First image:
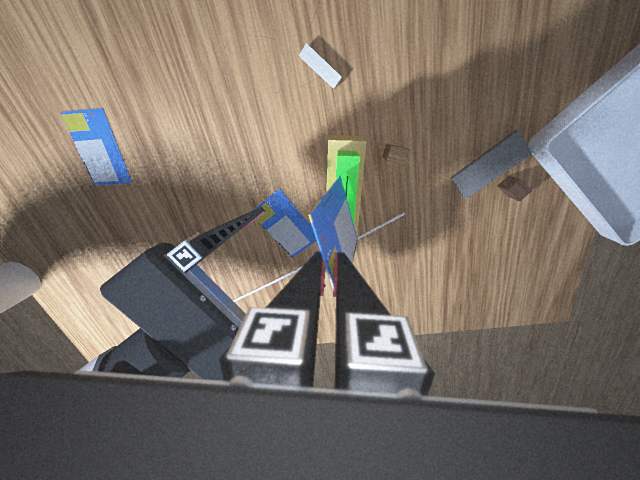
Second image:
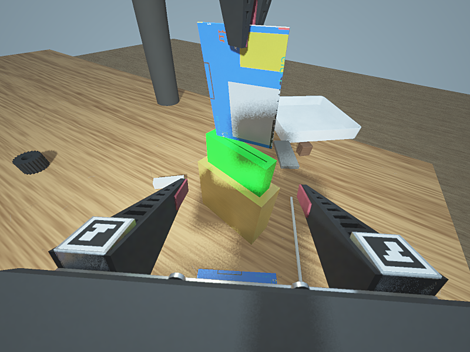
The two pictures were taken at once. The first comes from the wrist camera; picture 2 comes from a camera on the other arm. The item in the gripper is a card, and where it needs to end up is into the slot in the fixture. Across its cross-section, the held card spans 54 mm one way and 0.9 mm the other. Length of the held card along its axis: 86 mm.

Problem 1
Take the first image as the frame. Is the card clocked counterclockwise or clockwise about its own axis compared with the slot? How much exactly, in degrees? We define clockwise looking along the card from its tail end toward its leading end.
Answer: 19° counterclockwise
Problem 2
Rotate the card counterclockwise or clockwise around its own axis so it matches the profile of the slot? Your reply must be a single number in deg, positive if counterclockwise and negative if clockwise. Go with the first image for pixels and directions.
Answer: -19
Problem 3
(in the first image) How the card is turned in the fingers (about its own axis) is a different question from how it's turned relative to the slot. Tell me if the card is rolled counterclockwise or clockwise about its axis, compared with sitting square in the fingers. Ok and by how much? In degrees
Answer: 19° counterclockwise
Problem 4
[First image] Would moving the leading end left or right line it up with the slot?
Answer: Left
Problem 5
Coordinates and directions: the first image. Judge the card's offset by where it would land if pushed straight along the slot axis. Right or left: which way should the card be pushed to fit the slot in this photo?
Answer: It should be pushed to the left.
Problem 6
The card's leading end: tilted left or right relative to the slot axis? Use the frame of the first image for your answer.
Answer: Right
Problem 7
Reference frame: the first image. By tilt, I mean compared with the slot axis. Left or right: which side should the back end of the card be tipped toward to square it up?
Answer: Right
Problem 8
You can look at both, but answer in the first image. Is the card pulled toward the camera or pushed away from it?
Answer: pulled
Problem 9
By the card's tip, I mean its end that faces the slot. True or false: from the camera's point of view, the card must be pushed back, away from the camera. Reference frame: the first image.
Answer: True
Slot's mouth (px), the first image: (345, 210)
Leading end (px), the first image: (349, 209)
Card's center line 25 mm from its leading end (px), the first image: (344, 220)
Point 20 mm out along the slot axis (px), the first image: (345, 219)
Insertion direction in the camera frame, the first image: [0.06, -0.43, 0.90]
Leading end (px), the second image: (243, 141)
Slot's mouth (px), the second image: (242, 148)
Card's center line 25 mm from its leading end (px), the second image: (242, 118)
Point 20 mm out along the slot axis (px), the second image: (244, 129)
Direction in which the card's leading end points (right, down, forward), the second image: [0.05, 0.61, 0.79]
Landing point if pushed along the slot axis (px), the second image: (242, 145)
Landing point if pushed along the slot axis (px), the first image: (348, 207)
